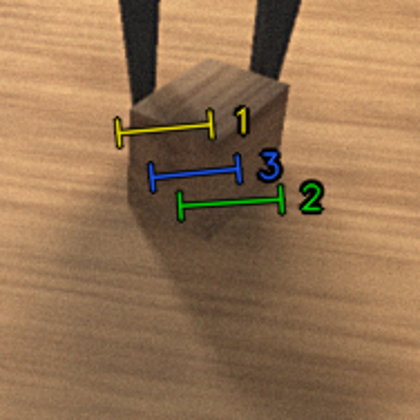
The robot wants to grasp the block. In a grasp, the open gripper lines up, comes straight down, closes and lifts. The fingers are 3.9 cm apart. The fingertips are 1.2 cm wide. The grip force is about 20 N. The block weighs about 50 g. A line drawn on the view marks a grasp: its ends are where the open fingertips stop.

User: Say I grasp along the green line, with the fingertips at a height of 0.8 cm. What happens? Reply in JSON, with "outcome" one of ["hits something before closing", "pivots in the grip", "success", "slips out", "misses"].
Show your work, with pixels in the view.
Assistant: Open fingertips: (180, 205) and (281, 199)
Way in: a finger hits the block at (183, 131).
Answer: {"outcome": "hits something before closing"}
